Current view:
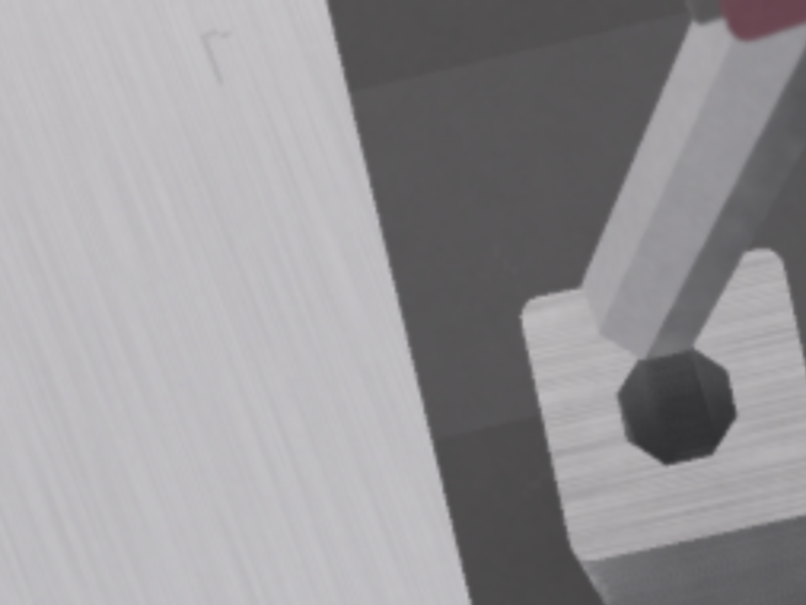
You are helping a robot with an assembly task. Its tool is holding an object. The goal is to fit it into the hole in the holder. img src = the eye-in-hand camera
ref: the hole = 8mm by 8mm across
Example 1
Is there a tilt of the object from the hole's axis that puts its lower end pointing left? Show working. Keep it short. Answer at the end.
Lower end at (647, 298)
30 mm back along its center line: (754, 77)
If it were straight, that would be at (583, 109)
The difference has a component of 173.6 px right
At about 19.66 px/mm, that's 173.6 / 19.66 = 8.8 mm
Its top leans asin(8.8 / 30) = 17° that way, so its lower end points left
So: yes
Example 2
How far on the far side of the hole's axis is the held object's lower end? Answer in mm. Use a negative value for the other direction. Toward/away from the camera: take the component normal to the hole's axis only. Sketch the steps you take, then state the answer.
Lower end at (647, 298), hole at (676, 405)
Gap along the axis ≈ 21.7 mm
Pushed straight in, it lands at (680, 397)
Its miss has a component of 6.2 px to the far side
Scale that way ≈ 14.44 px/mm
Offset = 6.2 / 14.44 = 0.4 mm
So: 0.4
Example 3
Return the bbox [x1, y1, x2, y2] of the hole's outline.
[617, 345, 736, 464]
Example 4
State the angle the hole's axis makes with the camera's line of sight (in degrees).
16
